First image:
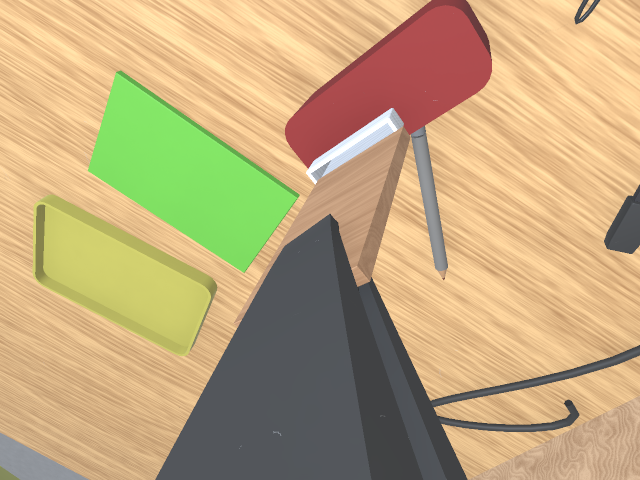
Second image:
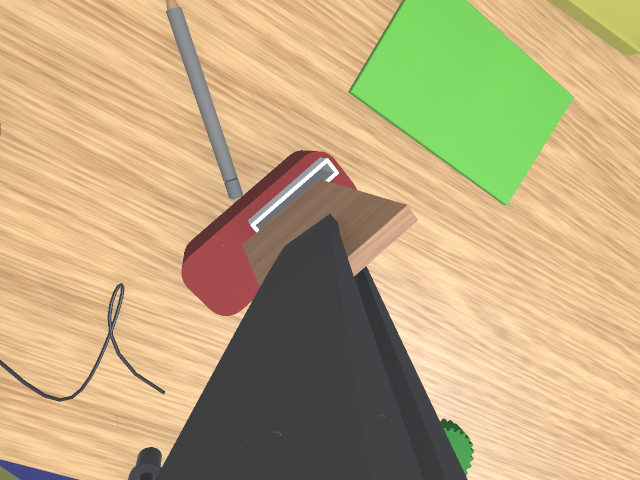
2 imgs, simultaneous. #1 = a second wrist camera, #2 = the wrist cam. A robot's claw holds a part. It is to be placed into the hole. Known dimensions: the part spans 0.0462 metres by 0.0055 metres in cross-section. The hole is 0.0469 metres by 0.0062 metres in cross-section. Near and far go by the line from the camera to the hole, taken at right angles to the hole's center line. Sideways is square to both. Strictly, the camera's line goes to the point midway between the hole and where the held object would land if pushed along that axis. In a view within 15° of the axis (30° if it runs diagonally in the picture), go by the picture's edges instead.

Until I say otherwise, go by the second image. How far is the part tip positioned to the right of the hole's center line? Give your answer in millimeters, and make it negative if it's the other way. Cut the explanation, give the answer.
-8.3
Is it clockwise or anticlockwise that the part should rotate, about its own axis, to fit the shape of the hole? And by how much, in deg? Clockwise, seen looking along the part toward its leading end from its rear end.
1° anticlockwise
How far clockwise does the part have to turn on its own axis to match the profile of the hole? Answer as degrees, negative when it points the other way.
-1
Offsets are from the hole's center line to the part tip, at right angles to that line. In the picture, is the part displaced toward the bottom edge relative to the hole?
Yes
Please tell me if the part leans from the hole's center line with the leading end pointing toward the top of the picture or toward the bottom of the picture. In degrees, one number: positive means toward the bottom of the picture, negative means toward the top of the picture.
0
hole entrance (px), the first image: [350, 154]
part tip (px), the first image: [362, 159]
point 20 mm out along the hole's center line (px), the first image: [341, 173]
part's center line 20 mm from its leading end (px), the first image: [352, 179]
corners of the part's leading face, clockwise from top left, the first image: [318, 179], [403, 126], [410, 136], [325, 188]
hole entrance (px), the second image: [295, 198]
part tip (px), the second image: [284, 216]
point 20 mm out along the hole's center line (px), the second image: [304, 203]
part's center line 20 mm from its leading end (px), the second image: [292, 223]
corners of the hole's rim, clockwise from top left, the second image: [255, 225], [327, 162], [334, 172], [263, 234]
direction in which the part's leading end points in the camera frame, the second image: [-0.26, -0.20, 0.95]
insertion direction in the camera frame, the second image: [-0.26, -0.20, 0.95]
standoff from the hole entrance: 16.1 mm
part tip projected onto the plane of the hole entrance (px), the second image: [278, 211]
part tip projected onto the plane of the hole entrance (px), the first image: [368, 144]
